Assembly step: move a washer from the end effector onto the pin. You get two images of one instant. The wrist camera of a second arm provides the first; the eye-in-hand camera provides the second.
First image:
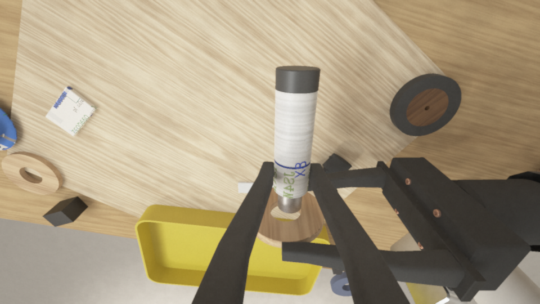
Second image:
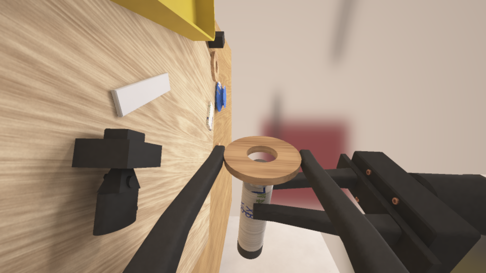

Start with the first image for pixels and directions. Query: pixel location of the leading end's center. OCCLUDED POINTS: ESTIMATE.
(285, 209)
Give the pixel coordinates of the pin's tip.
(289, 207)
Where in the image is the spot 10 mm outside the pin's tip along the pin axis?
(288, 217)
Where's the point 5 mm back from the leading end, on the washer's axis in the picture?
(285, 214)
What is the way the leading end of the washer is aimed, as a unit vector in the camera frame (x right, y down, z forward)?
[-0.01, -0.87, -0.49]
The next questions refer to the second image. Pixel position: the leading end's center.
(261, 160)
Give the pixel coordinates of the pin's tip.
(260, 164)
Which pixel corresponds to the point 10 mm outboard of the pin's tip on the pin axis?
(261, 152)
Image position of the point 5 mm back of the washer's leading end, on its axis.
(262, 154)
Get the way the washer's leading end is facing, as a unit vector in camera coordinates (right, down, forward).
[-0.02, 0.89, 0.46]
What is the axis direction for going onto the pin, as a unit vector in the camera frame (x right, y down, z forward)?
[-0.07, 0.89, 0.45]
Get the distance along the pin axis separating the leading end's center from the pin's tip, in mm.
1.7 mm
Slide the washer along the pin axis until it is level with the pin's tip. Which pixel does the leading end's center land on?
(261, 162)
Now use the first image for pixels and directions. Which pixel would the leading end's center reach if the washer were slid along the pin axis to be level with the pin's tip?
(285, 208)
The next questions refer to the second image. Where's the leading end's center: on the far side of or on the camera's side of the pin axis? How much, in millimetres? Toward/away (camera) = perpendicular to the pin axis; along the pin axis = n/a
far side, 3.0 mm
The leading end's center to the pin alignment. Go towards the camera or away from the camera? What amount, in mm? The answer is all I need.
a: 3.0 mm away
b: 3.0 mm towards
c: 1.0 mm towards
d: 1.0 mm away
b
